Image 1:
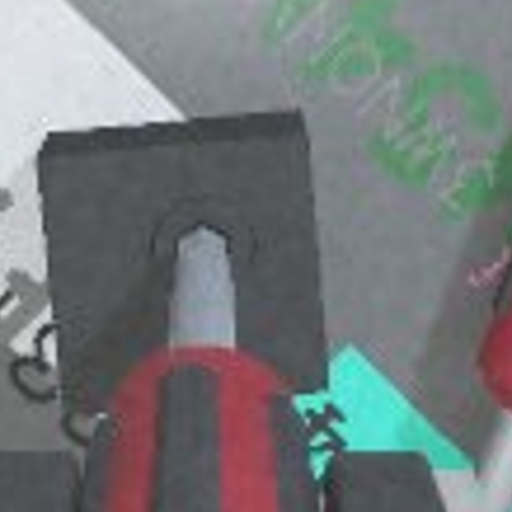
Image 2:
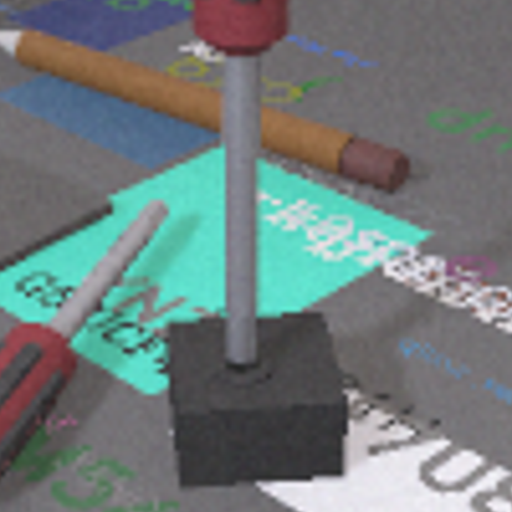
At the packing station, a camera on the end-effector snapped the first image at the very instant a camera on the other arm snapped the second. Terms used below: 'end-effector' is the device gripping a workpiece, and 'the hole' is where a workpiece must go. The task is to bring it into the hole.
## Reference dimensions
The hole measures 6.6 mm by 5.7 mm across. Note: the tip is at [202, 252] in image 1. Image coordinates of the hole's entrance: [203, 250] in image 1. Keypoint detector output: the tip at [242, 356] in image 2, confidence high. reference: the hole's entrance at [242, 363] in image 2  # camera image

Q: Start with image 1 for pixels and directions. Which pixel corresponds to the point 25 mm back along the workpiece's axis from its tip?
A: [202, 313]

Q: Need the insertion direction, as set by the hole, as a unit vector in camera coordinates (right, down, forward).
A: [0.00, -0.17, 0.98]

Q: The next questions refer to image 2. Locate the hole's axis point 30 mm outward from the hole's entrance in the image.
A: [241, 215]

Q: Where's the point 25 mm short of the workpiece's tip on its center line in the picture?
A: [242, 233]

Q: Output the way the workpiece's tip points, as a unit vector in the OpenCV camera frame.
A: [0.02, 0.83, 0.56]

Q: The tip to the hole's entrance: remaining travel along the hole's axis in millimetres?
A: 1.6 mm

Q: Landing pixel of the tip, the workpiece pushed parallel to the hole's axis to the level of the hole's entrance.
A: [242, 363]

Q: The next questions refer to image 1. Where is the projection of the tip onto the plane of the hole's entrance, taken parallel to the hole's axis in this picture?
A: [202, 248]

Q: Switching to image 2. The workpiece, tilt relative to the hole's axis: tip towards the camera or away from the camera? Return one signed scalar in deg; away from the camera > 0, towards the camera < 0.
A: 0

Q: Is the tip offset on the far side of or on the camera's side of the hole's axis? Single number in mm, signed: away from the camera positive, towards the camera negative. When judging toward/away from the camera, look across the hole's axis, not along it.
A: -0.1

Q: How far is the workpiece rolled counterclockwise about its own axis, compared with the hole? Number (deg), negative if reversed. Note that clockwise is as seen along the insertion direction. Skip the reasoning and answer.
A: -5

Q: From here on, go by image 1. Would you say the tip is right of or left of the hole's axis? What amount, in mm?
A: 0.1 mm left

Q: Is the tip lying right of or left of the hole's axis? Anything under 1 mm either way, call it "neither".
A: neither
